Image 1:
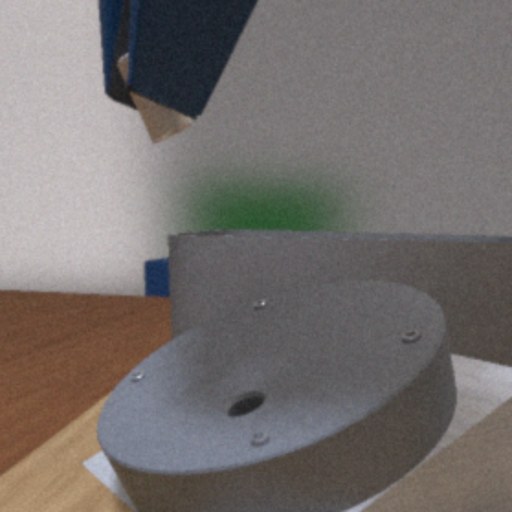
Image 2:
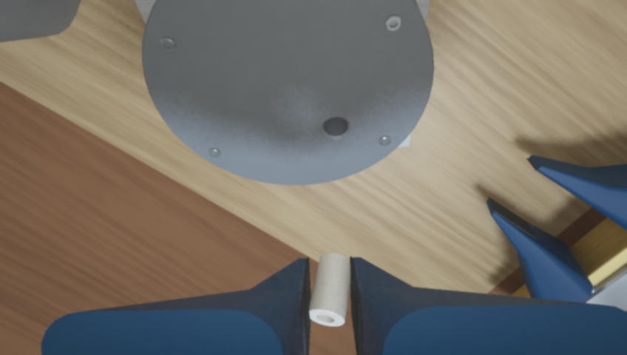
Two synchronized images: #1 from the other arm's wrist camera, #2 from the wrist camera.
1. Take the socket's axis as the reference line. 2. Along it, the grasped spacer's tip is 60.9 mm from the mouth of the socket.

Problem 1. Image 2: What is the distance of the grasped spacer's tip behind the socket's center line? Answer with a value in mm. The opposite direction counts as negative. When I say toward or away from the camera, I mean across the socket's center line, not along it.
-8
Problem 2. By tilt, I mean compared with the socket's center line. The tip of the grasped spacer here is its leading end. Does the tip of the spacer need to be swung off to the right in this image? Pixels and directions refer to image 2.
No.
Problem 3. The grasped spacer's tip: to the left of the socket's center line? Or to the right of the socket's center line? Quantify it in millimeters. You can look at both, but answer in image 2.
Left, 2 mm
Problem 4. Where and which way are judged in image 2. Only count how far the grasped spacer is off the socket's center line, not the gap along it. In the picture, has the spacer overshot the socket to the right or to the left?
It has overshot to the left.
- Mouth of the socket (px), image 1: (243, 403)
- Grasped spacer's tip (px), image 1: (172, 133)
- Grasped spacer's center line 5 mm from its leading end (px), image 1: (161, 107)
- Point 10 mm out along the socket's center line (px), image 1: (230, 369)
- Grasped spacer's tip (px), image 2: (336, 262)
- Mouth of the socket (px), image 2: (336, 128)
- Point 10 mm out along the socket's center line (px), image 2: (337, 146)
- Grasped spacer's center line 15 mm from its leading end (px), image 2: (325, 318)
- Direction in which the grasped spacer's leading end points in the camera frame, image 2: [0.22, -0.74, 0.64]
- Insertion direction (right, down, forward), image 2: [0.01, -0.76, 0.65]
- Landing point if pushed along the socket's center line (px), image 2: (330, 112)
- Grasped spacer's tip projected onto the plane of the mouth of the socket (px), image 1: (264, 386)
